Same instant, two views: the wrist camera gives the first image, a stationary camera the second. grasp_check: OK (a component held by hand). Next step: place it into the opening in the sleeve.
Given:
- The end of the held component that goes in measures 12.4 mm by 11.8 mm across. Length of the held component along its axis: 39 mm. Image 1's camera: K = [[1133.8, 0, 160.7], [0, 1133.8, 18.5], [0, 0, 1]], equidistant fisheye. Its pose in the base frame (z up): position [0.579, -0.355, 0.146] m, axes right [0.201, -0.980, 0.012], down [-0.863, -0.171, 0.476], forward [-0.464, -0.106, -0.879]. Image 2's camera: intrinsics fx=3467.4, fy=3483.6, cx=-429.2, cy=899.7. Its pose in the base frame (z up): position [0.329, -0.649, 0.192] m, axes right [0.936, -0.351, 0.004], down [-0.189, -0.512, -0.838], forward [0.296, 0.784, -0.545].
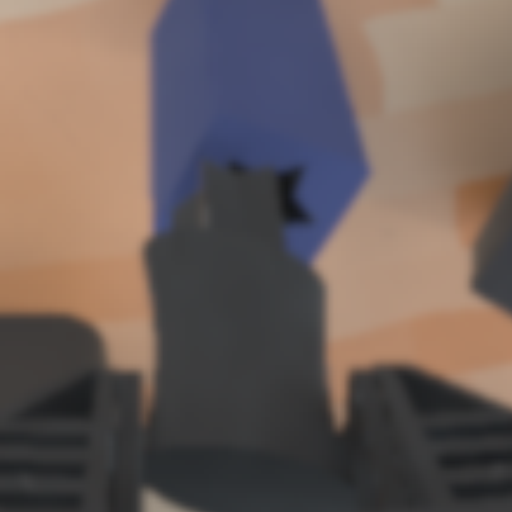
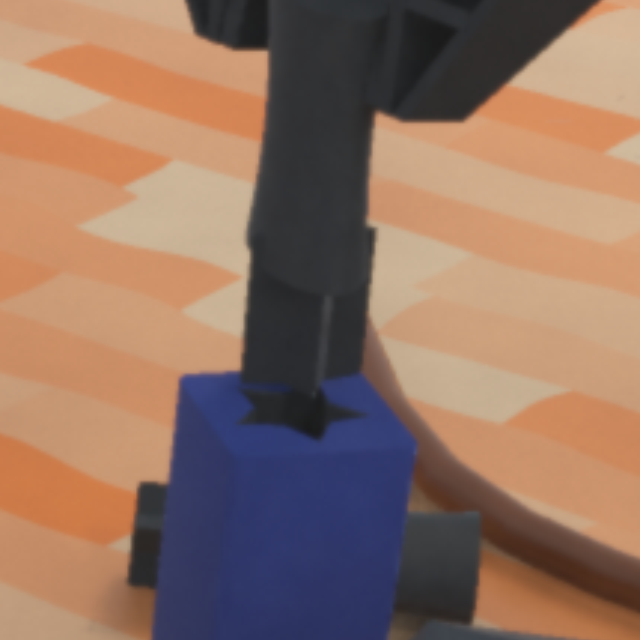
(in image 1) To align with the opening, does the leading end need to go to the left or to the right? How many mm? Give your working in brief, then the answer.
Leading end at (230, 198), opening at (260, 204)
Gap along the axis ≈ 2.2 mm
Pushed straight in, it lands at (229, 186)
Its miss has a component of 28.5 px to the left
Scale that way ≈ 9.05 px/mm
Offset = 28.5 / 9.05 = 3.1 mm
=> right, 3.1 mm
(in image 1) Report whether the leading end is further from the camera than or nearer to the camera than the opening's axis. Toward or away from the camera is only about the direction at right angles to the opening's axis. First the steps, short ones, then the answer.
Image 1: leading end at (230, 198), opening at (260, 204)
Image 2: leading end at (294, 371), opening at (296, 410)
Let g be the gap along the axis, d the offset away from image 1's camera, and s the offset to the right in image 1
s ≈ -3.2 mm
In image 1 it looks -1.1 mm out along the axis: 0.62 g + 0.79 d + 0.02 s = -1.1
In image 2 it looks 3.8 mm out along the axis: 0.91 g - 0.33 d - 0.25 s = 3.8
Solving: g = 2.2 mm, d = -3.0 mm
=> nearer
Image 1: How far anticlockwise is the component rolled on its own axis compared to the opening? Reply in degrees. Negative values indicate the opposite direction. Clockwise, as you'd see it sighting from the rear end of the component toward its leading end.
-1
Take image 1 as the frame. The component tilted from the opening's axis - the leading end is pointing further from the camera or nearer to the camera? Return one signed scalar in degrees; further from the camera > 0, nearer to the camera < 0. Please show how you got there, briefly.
Leading end at (230, 198)
30 mm back along its center line: (246, 409)
If it were straight, that would be at (251, 403)
The difference has a component of 5.1 px further from the camera
At about 7.45 px/mm, that's 5.1 / 7.45 = 0.7 mm
Its rear end leans asin(0.7 / 30) = 1° that way, so its leading end points nearer to the camera
=> -1
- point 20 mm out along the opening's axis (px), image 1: (277, 328)
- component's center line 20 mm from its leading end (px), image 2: (313, 178)
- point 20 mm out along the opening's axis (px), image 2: (320, 217)
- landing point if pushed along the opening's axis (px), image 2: (291, 391)
